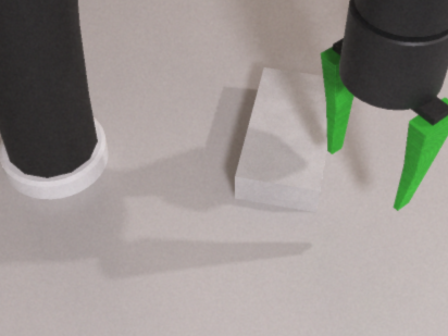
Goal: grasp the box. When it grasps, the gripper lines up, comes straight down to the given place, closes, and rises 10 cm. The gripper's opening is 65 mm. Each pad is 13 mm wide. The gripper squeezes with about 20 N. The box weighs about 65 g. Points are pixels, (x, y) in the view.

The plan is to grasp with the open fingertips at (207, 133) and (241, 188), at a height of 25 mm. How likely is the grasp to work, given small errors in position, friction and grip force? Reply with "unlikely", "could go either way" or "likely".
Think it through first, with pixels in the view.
Way in: clear.
The fingers overlap it by 4 mm from their tips.
They only catch its edge, so the first finger pushes it aside.
Answer: unlikely
